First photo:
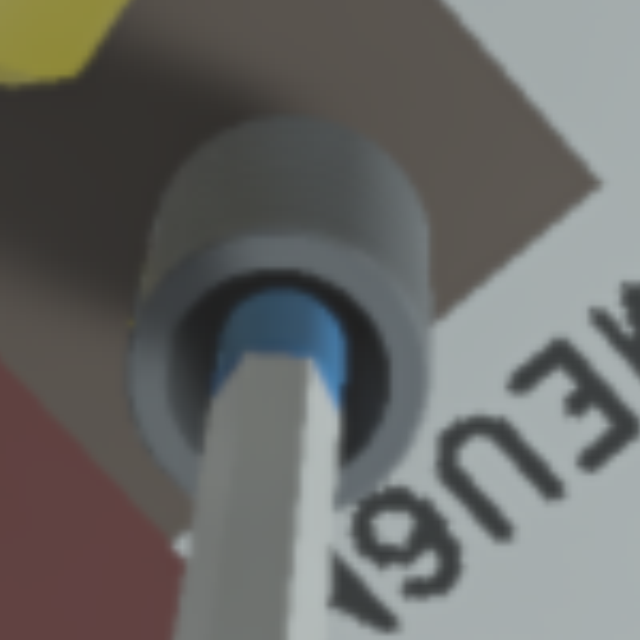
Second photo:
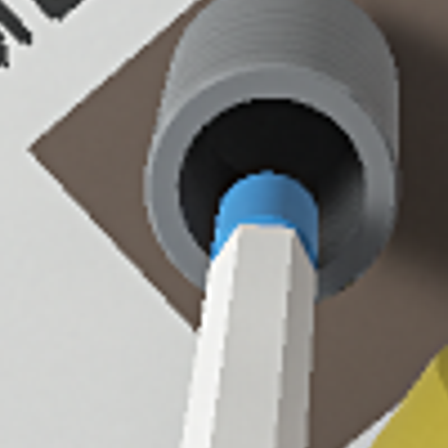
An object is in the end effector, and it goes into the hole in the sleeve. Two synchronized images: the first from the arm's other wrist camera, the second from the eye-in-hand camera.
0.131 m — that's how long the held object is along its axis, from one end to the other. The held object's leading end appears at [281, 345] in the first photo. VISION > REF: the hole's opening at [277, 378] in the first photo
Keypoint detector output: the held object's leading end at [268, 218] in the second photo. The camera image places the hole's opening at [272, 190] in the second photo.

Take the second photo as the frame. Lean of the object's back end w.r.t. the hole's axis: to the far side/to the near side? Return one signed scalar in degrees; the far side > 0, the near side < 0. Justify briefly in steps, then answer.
If it were straight, the object would be seen about 15° from end-on
It's seen about 15° from end-on
Its back end leans 15 - 15 = 0°
=> 0

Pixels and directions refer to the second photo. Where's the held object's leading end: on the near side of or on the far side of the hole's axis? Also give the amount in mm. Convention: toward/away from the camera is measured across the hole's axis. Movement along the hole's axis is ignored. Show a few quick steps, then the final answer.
The second photo: leading end at [268, 218], hole at [272, 190]
The first photo: leading end at [281, 345], hole at [277, 378]
Let g be the gap along the axis, d the offset away from the second photo's camera, and s the offset to the right in the second photo
s ≈ 0.0 mm
In the second photo it looks 2.0 mm out along the axis: 0.26 g + 0.97 d = 2.0
In the first photo it looks -1.9 mm out along the axis: 0.28 g - 0.96 d = -1.9
Solving: g = 0.1 mm, d = 2.0 mm
=> 2.0 mm to the far side
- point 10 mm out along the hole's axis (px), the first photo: [272, 427]
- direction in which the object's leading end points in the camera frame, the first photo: [0.00, -0.35, 0.94]
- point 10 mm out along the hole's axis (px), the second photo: [268, 227]
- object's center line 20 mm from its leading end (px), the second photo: [259, 299]
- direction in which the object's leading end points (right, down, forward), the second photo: [0.00, -0.35, 0.94]
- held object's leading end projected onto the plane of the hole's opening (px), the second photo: [268, 218]
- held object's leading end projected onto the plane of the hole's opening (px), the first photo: [282, 344]

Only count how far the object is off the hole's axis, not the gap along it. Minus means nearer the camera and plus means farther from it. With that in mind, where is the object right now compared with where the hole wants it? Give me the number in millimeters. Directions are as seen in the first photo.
-2.0 mm

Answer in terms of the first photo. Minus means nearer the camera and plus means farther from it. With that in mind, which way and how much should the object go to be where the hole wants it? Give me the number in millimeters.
+2.0 mm

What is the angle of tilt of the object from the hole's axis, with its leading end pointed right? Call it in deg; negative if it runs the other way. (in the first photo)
0
